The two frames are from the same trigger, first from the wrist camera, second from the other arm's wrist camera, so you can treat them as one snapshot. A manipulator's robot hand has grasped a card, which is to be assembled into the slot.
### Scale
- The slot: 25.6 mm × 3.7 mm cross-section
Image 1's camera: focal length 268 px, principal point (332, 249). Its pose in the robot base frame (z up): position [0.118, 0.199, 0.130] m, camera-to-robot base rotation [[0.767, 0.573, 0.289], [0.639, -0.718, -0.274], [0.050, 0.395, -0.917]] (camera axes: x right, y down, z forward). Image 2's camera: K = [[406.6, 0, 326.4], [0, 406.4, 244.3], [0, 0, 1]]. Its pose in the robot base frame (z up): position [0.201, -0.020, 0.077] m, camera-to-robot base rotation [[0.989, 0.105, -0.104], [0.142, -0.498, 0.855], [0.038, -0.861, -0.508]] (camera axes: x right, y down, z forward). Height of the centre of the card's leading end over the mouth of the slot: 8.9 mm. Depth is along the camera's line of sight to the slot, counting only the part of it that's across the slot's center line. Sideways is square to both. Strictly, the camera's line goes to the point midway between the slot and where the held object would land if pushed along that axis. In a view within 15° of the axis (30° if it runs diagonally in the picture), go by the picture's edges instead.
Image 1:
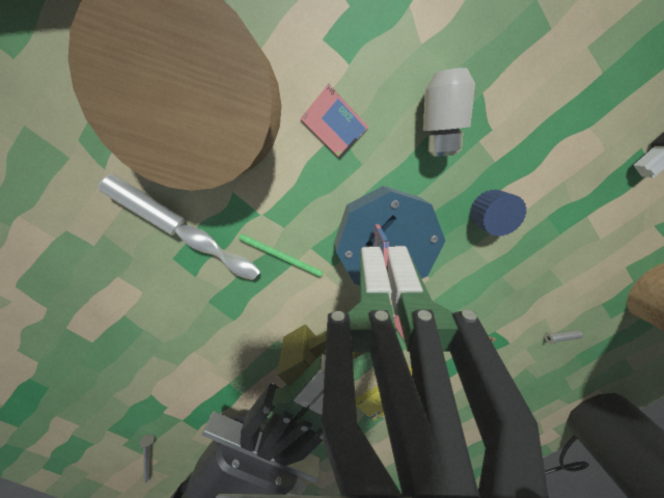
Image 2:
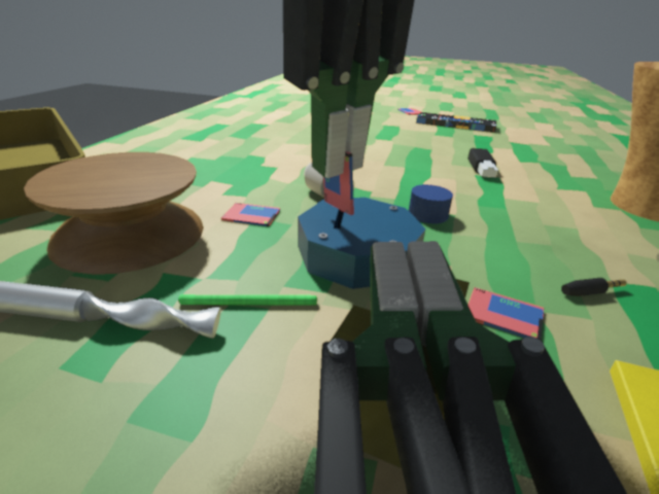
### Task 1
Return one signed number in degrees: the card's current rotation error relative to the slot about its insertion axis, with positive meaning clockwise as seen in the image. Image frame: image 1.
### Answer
-42

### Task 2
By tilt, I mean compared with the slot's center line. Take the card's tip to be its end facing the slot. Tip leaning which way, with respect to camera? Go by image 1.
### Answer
Away from the camera.

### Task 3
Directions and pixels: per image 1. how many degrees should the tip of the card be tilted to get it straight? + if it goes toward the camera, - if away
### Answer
+6°

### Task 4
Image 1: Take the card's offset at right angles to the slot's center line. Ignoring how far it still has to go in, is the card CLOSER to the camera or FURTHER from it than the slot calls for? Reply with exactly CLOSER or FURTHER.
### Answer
FURTHER

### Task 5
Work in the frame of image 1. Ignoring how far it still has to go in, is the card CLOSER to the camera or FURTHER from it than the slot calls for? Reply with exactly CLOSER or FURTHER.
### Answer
FURTHER

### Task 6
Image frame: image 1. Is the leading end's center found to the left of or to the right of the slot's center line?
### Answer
Left

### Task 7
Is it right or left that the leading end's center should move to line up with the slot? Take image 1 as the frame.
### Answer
Right

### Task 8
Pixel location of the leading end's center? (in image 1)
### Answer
(376, 244)

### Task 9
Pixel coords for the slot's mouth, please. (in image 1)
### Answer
(380, 232)

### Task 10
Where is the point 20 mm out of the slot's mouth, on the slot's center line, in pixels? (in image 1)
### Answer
(388, 244)

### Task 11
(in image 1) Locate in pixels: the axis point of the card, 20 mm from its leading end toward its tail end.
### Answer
(381, 256)

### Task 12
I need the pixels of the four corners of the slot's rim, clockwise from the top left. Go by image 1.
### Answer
(392, 214), (397, 218), (368, 248), (364, 245)

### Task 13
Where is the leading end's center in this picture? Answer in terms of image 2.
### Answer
(338, 207)

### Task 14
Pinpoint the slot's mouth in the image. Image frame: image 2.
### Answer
(339, 218)

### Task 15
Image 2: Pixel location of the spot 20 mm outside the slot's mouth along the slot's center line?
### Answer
(341, 184)

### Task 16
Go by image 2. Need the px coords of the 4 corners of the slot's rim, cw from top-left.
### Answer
(338, 208), (345, 208), (340, 229), (333, 228)

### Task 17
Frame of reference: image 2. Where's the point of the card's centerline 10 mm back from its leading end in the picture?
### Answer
(337, 190)

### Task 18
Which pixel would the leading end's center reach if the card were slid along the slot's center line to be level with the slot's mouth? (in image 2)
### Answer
(337, 222)

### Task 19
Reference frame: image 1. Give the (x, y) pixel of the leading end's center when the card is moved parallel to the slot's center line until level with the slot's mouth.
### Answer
(373, 238)

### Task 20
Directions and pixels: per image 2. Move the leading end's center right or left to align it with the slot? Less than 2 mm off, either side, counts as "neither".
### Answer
neither

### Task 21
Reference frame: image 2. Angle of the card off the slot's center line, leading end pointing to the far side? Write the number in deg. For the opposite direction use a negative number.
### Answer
-1

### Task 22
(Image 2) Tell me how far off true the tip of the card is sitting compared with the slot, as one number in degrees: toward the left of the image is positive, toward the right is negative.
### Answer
-6°

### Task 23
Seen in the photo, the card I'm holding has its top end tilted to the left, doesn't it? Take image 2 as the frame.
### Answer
Yes
